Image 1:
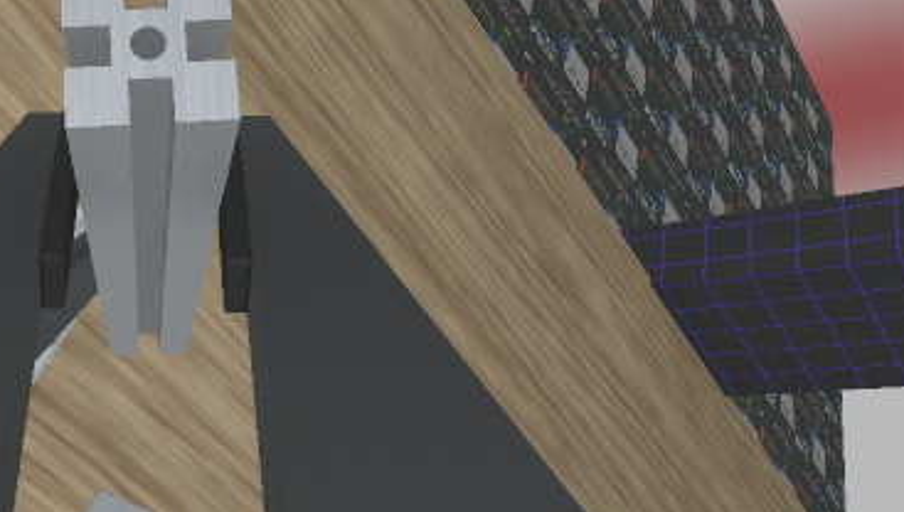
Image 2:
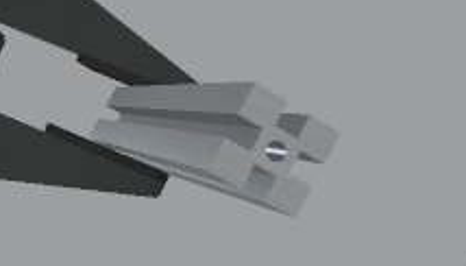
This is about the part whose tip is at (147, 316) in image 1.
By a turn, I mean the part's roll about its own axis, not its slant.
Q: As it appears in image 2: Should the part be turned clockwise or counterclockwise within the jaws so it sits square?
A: counterclockwise

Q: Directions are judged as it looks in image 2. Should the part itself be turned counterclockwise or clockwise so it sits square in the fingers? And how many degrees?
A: counterclockwise, 4°

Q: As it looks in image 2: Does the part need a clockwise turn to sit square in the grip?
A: no
